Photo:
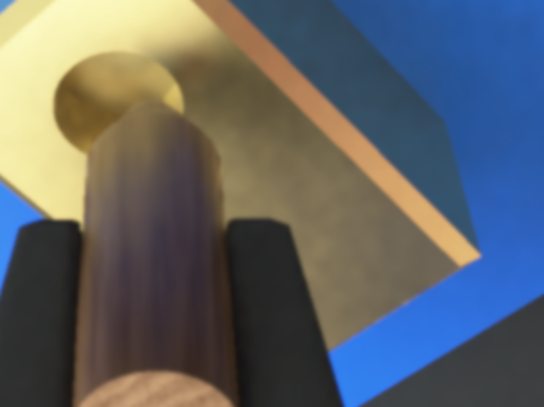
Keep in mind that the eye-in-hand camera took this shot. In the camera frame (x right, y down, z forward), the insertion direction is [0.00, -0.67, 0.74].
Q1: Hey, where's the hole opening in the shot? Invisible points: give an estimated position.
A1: [117, 108]
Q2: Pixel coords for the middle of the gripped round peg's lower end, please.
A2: [152, 125]
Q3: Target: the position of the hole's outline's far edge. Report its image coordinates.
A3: [117, 161]
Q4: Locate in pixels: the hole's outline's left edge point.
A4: [52, 107]
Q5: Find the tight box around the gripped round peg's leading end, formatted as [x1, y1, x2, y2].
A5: [123, 100, 182, 150]
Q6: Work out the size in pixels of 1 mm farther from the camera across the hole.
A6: 10.0
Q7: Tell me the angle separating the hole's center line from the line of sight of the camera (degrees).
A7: 33
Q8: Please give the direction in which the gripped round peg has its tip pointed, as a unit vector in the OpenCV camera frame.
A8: [0.00, -0.67, 0.74]
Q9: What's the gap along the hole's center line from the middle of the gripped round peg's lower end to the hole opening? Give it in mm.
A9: 4 mm
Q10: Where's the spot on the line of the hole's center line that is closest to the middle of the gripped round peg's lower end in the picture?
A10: [117, 133]
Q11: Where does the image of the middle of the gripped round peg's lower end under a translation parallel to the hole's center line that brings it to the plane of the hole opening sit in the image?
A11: [152, 100]
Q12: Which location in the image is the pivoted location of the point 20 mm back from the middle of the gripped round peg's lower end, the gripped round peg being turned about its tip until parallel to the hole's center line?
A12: [153, 279]
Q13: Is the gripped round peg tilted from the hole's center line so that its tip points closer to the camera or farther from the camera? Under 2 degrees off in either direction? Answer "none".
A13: none
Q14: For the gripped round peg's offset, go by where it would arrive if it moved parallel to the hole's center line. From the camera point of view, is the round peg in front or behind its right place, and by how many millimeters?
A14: In front, 1 mm
